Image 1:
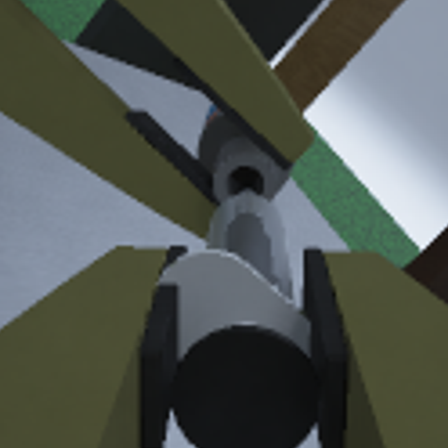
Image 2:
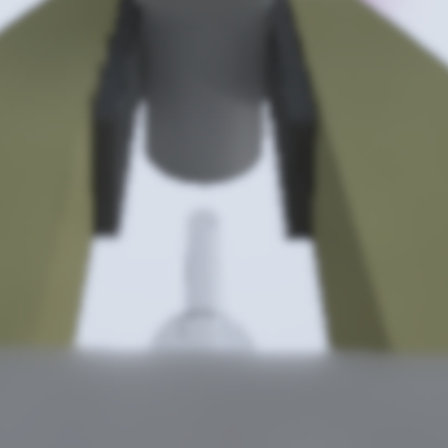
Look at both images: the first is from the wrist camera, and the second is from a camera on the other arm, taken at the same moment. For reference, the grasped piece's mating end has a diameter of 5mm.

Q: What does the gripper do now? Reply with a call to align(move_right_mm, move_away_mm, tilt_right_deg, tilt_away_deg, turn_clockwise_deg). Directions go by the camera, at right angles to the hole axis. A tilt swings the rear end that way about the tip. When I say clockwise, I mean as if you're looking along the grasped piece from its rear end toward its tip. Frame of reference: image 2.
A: align(-0.1, -0.6, 0, 0, 0)
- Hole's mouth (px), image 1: (245, 184)
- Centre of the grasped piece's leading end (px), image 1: (247, 199)
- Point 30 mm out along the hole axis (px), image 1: (244, 224)
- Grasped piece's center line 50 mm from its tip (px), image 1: (246, 286)
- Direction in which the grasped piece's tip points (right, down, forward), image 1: [0.04, -0.25, 0.97]
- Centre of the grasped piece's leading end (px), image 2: (203, 219)
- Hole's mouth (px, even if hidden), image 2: (203, 147)
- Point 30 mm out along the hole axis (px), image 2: (201, 337)
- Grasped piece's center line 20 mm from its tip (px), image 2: (202, 340)
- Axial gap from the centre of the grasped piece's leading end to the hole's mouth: 11 mm
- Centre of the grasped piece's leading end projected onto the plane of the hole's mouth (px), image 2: (204, 144)
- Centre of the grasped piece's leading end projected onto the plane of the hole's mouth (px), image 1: (247, 186)
